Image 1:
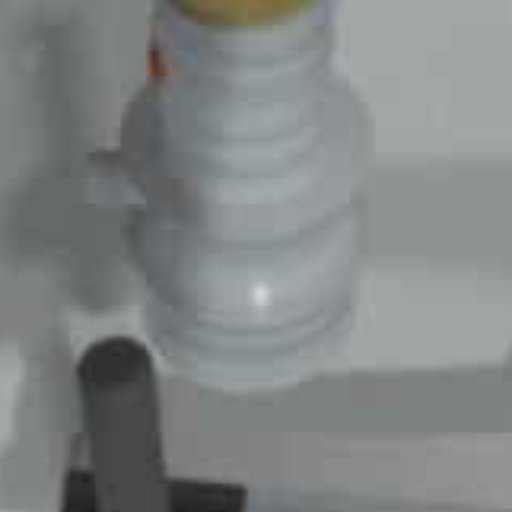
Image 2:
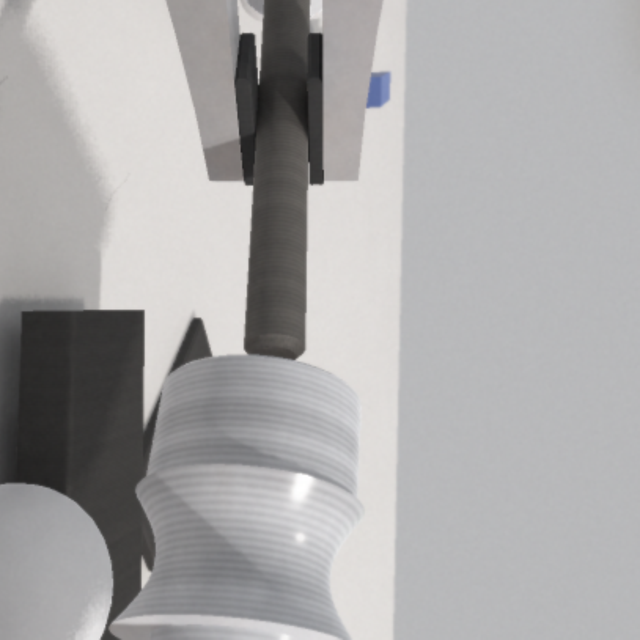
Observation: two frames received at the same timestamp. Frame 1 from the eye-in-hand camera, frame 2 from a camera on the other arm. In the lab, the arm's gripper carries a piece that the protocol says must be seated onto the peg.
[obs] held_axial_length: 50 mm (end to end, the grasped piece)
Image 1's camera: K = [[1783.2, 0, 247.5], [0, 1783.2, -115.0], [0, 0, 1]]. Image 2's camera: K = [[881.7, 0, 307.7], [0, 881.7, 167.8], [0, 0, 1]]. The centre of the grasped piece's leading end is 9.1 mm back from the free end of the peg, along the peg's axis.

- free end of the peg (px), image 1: (114,363)
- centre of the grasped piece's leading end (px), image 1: (248,301)
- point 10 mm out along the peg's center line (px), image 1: (105,294)
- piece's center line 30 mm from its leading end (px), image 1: (245,28)
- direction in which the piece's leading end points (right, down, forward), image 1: [0.01, 0.77, 0.63]
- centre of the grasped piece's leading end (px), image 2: (262,397)
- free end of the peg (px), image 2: (274,356)
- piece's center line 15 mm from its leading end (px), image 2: (241,582)
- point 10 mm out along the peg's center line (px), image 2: (270,452)
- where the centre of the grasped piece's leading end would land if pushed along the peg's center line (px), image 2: (266,304)
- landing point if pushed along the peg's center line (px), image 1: (250,364)
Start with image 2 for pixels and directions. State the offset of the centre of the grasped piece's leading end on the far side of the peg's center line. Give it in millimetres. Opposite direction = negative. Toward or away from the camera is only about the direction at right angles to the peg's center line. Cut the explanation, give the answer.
-11.3
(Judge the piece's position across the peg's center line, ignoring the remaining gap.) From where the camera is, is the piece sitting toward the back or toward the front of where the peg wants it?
front
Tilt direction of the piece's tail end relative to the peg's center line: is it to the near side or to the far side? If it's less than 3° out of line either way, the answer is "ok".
ok
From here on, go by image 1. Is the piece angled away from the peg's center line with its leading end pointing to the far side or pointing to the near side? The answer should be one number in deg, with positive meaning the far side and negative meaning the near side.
-4
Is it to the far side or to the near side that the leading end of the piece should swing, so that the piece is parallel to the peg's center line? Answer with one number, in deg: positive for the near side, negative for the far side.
-4
